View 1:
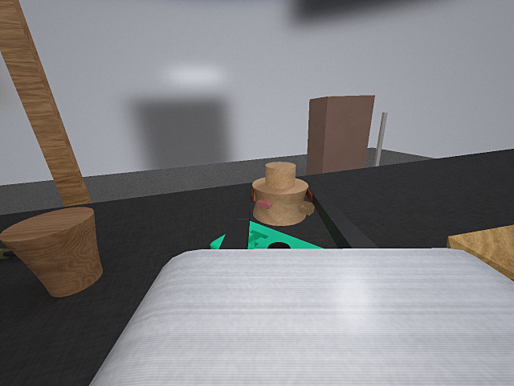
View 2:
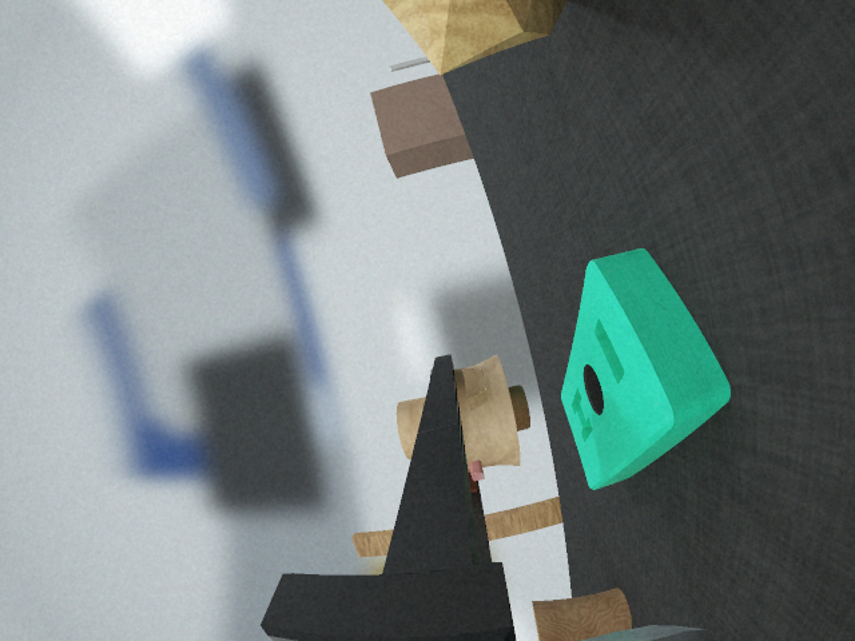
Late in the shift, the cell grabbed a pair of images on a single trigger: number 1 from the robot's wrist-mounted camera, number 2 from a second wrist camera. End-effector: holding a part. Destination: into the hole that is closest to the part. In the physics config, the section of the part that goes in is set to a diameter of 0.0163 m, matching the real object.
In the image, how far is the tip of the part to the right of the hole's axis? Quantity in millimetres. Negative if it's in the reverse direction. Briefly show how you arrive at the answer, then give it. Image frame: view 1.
Tip at (278, 220), hole at (279, 248)
Gap along the axis ≈ 25.6 mm
Pushed straight in, it lands at (279, 247)
Its miss has a component of 0.1 px to the left
Scale that way ≈ 1.21 px/mm
Offset = 0.1 / 1.21 = 0.1 mm
Answer: -0.1

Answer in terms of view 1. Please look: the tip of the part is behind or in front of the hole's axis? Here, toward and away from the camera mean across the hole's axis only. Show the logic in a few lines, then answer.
View 1: tip at (278, 220), hole at (279, 248)
View 2: tip at (525, 406), hole at (593, 389)
Let g be the gap along the axis, d the offset away from view 1's camera, and s the offset to the right in view 1
s ≈ -0.1 mm
In view 1 it looks 21.9 mm out along the axis: 0.81 g + 0.59 d = 21.9
In view 2 it looks -1.1 mm across the axis (down is positive): -0.58 d - 0.82 s = -1.1
Solving: g = 25.6 mm, d = 2.0 mm
Answer: behind

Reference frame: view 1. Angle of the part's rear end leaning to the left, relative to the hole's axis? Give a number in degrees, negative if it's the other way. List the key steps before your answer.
Tip at (278, 220)
30 mm back along its center line: (279, 184)
If it were straight, that would be at (278, 184)
The difference has a component of 1.3 px to the right
At about 1.36 px/mm, that's 1.3 / 1.36 = 1.0 mm
Its rear end leans asin(1.0 / 30) = 2° that way, so its tip points to the left
Answer: -2
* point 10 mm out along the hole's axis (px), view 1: (279, 238)
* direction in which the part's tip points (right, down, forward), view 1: [0.01, 0.93, 0.36]
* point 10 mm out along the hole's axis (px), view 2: (567, 397)
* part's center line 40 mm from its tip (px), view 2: (416, 428)
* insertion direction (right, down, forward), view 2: [0.96, -0.25, -0.10]
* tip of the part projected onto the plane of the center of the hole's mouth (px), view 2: (590, 387)
